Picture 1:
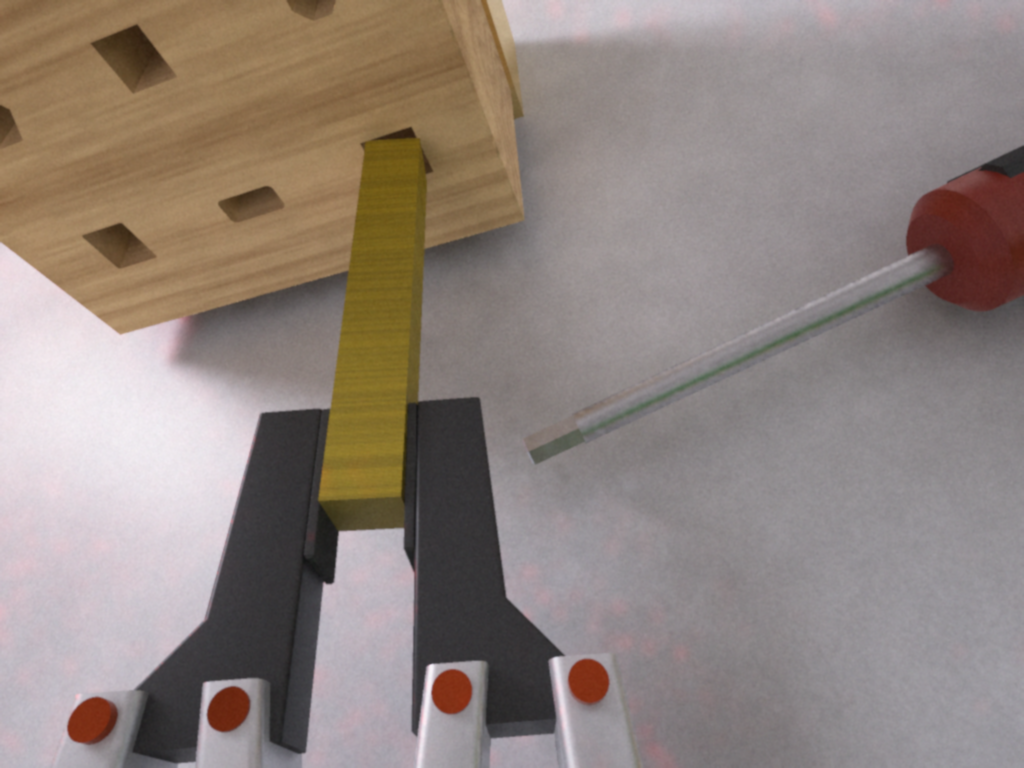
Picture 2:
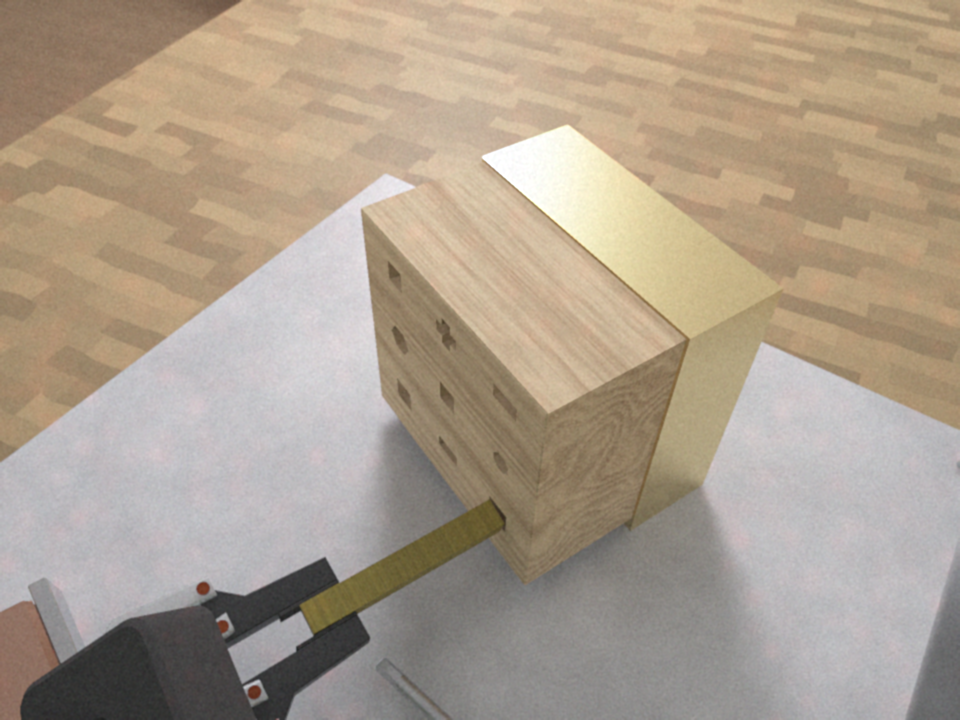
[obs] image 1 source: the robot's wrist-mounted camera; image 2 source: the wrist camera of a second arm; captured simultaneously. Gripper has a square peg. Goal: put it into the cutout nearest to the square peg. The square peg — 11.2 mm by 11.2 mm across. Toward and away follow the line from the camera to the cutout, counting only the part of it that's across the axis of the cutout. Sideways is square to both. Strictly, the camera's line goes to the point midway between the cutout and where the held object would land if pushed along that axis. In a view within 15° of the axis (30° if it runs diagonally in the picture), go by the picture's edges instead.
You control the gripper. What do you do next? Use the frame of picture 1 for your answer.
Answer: Twist the square peg 16 deg counterclockwise, as seen from its back end. Then push it straight in.
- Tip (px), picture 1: (397, 162)
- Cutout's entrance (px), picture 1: (397, 158)
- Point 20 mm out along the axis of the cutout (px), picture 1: (393, 220)
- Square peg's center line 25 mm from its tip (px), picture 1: (390, 244)
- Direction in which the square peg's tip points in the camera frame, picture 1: [-0.04, -0.82, 0.57]
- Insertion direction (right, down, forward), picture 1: [-0.05, -0.81, 0.58]
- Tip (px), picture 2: (494, 515)
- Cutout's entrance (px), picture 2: (497, 514)
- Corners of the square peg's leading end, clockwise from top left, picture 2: (489, 499), (504, 523), (499, 532), (484, 507)
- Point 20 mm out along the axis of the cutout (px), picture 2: (454, 539)
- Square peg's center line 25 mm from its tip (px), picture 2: (439, 546)
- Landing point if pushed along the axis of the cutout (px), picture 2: (497, 514)
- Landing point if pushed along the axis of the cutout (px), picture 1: (397, 158)
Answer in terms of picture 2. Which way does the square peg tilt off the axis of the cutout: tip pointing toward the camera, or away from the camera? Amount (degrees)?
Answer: Toward, 1 deg
